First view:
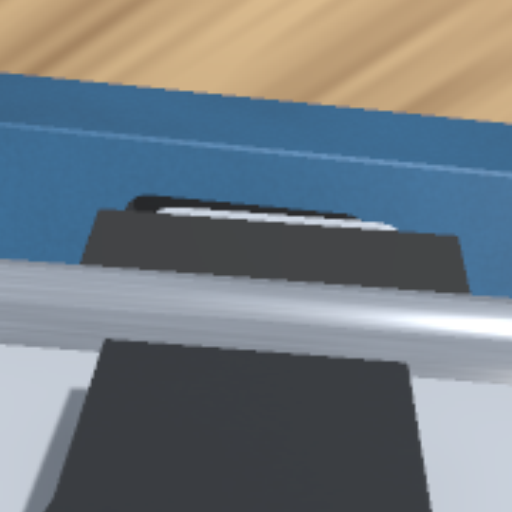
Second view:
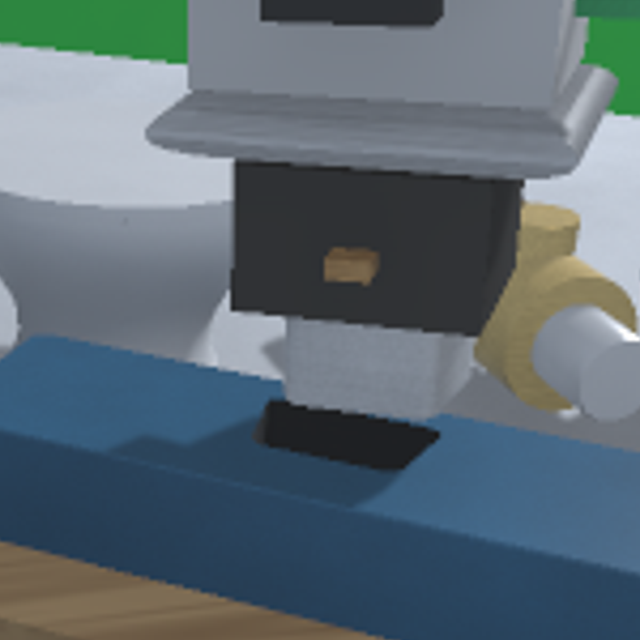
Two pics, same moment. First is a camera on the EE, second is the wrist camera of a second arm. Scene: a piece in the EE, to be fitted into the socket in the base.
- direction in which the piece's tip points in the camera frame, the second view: [0.05, 0.86, 0.51]
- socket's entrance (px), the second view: [340, 434]
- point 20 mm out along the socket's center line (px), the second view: [354, 314]
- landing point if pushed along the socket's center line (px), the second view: [364, 432]
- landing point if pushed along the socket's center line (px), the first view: [269, 260]
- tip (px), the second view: [370, 390]
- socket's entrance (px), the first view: [239, 277]

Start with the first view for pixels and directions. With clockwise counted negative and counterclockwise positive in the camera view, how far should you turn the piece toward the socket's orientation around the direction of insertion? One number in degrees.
-3°

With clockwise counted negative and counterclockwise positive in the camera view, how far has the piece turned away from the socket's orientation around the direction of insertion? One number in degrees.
+3°
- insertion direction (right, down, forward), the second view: [-0.02, 0.86, 0.52]

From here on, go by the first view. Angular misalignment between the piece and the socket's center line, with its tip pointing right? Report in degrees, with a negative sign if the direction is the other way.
+4

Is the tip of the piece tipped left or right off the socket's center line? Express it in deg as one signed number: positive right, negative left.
+4

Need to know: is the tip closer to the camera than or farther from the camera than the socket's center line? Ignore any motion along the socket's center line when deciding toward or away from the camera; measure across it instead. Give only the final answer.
closer

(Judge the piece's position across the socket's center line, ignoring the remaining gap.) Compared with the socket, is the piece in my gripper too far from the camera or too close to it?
It's too close to the camera.
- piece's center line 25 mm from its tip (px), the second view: [379, 233]
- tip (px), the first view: [271, 285]

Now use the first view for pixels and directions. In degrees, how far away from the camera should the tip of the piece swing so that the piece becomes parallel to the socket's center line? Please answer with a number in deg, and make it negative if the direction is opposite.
+1
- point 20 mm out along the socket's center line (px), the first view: [242, 352]
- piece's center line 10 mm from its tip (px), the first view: [268, 324]

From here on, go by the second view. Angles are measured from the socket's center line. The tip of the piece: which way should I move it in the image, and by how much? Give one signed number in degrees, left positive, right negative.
4°

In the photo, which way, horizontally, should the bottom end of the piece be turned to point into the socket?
Left
